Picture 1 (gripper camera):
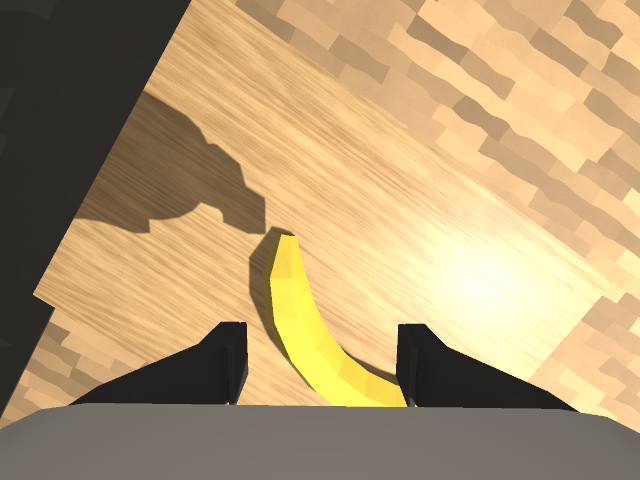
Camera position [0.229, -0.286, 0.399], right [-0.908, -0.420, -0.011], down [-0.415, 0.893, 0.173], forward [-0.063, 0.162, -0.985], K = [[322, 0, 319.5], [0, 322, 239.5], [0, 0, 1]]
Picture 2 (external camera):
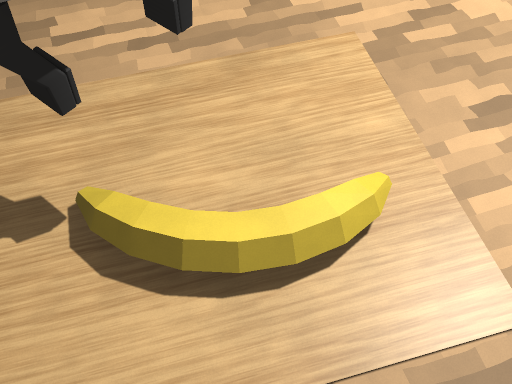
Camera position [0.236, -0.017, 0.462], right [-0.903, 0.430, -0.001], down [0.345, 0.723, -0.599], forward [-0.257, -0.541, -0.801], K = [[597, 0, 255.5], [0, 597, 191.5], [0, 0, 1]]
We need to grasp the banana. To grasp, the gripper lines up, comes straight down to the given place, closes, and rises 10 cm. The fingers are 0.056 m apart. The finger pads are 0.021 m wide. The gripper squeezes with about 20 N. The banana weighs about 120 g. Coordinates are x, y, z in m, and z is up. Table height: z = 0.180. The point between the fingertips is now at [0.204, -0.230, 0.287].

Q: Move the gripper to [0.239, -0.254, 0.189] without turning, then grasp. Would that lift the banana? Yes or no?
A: No

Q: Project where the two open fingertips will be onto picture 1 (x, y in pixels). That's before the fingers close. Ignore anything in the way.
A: [248, 220] and [333, 221]

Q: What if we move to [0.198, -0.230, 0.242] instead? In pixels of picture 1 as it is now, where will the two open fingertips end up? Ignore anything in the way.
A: [278, 308] and [387, 309]

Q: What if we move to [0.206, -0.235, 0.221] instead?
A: [273, 281] and [371, 282]
